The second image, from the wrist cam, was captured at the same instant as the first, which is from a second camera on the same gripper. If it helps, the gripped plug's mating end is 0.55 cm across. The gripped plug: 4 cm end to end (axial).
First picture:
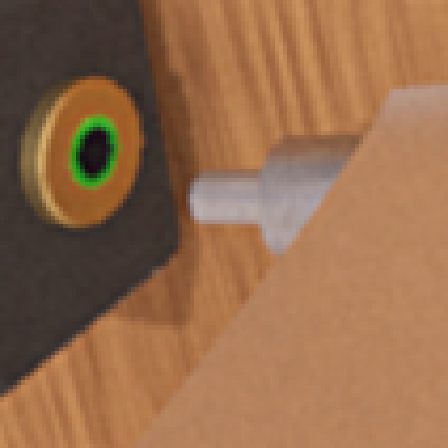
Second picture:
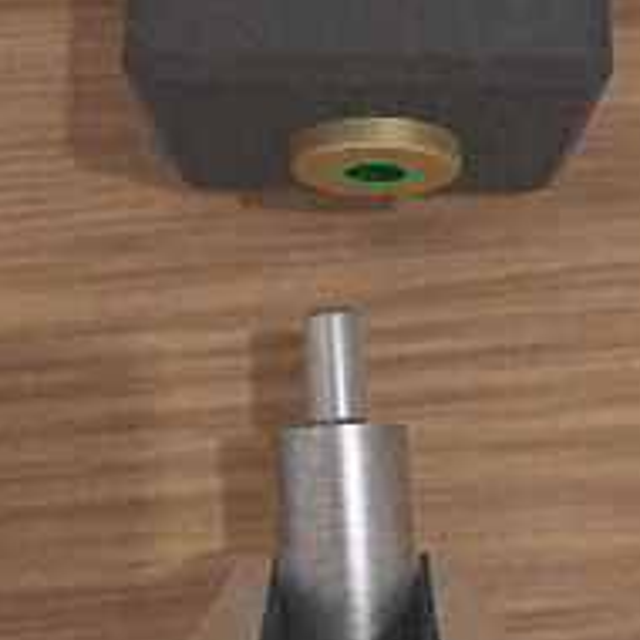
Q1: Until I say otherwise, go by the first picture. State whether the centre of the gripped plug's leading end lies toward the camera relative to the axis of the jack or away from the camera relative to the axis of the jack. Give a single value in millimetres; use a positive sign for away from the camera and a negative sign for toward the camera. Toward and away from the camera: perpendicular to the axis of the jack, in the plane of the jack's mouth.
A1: 1.8

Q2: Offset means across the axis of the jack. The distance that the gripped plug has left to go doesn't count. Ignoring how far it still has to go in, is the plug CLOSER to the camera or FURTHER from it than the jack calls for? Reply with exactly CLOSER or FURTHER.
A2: FURTHER
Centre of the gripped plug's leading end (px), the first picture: (200, 196)
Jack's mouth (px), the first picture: (95, 152)
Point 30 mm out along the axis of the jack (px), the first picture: (338, 174)
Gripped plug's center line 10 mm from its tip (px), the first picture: (283, 196)
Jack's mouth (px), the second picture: (375, 173)
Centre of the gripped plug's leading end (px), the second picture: (331, 310)
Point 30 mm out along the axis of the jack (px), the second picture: (372, 496)
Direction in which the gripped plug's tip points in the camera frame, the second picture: [-0.06, -0.99, 0.11]
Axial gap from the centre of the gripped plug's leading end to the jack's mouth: 13.0 mm
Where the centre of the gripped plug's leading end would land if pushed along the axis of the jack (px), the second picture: (333, 172)
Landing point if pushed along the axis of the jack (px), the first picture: (100, 186)

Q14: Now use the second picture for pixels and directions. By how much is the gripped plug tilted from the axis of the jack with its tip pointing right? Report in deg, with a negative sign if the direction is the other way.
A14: -4

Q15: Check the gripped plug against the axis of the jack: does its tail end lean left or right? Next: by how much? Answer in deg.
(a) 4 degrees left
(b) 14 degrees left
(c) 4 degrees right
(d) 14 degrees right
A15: c
